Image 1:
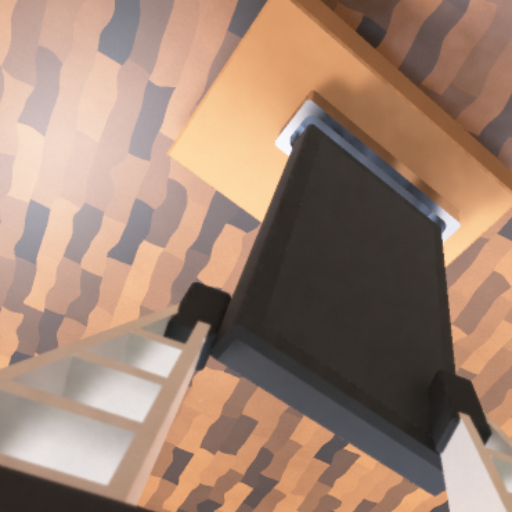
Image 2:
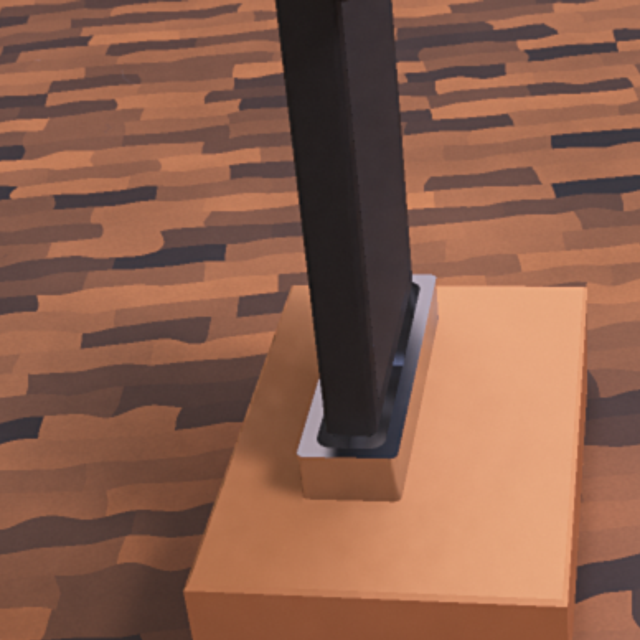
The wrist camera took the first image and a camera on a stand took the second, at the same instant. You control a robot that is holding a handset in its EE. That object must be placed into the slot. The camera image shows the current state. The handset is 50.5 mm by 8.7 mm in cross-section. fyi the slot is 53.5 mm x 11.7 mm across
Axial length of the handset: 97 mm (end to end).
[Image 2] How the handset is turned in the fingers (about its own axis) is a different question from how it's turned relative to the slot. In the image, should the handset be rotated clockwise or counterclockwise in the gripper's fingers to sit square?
counterclockwise
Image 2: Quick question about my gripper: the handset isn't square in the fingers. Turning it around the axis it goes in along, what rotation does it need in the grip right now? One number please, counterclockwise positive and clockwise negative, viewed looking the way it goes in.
18°
